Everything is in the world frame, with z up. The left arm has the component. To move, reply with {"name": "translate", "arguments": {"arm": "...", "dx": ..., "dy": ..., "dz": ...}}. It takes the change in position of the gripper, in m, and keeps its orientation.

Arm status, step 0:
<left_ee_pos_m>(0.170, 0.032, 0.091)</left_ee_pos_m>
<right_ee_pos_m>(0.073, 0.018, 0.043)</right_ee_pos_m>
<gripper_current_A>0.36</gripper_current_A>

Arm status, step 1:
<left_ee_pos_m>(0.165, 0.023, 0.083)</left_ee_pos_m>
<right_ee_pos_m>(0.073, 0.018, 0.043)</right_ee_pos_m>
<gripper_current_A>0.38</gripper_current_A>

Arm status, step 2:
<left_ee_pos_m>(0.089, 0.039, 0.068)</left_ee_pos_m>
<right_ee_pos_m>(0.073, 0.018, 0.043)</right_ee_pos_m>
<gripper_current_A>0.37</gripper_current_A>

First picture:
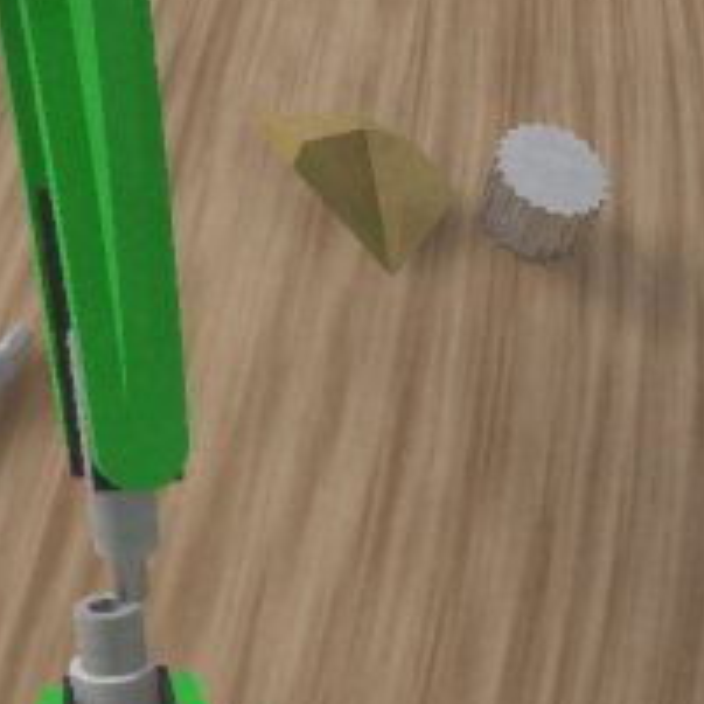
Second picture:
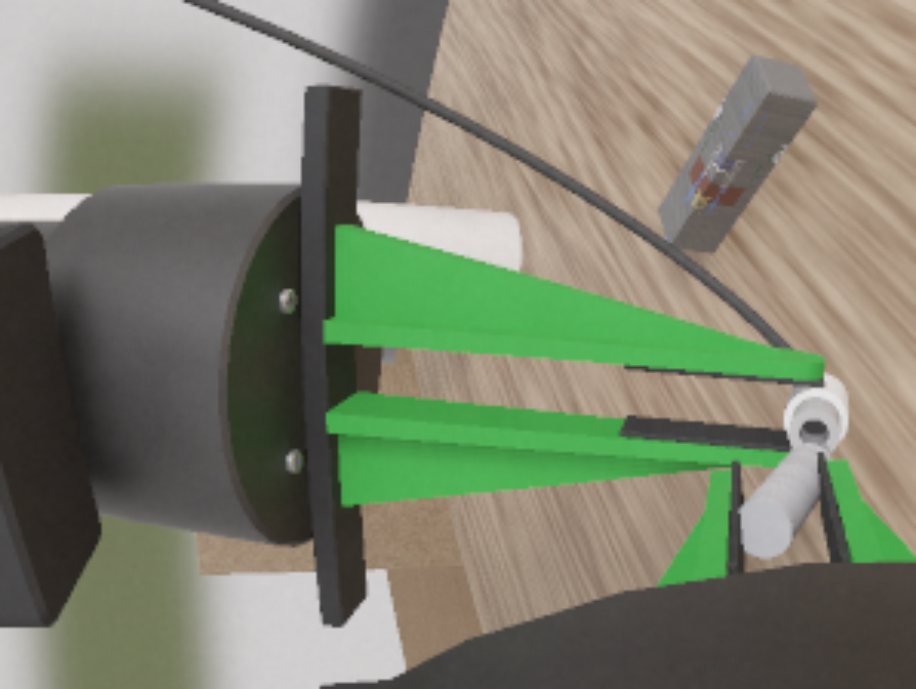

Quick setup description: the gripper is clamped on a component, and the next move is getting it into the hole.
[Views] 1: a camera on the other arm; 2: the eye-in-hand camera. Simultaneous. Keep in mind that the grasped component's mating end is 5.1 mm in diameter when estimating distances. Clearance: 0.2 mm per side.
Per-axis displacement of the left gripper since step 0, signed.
(-0.081, 0.007, -0.023)
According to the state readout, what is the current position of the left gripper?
(0.089, 0.039, 0.068)
